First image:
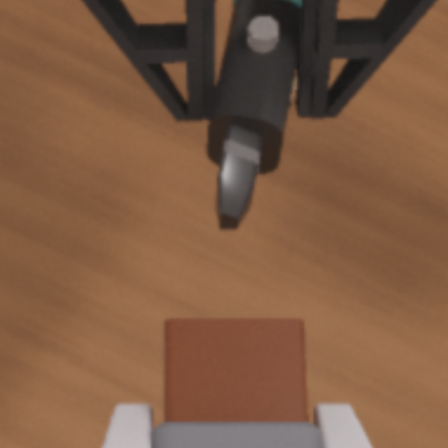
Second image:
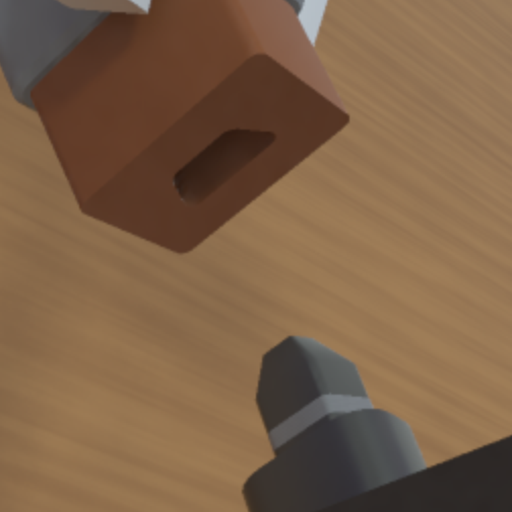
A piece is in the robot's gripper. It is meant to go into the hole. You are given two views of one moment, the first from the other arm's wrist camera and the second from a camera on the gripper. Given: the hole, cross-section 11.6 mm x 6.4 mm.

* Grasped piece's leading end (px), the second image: [284, 350]

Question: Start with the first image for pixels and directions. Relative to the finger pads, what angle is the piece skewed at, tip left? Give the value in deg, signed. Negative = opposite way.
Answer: 13
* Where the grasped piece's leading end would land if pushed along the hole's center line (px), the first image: [231, 355]
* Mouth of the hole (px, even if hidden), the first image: [230, 350]

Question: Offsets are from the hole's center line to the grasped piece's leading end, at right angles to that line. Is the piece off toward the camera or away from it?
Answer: away

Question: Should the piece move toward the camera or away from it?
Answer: toward
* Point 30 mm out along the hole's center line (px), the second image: [344, 426]
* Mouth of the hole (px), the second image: [217, 163]
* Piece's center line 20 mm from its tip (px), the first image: [252, 104]
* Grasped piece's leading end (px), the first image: [228, 222]
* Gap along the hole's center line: 20.3 mm
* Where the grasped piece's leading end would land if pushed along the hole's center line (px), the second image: [201, 176]

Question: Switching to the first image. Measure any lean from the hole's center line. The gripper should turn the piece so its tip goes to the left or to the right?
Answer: So the tip goes to the right.

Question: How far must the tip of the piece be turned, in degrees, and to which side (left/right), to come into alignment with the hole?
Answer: 11 degrees, right
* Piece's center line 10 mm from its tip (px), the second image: [316, 437]
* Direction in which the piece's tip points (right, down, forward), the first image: [-0.19, 0.93, -0.33]
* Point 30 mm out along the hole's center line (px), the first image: [227, 156]

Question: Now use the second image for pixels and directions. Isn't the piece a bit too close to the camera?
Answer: No
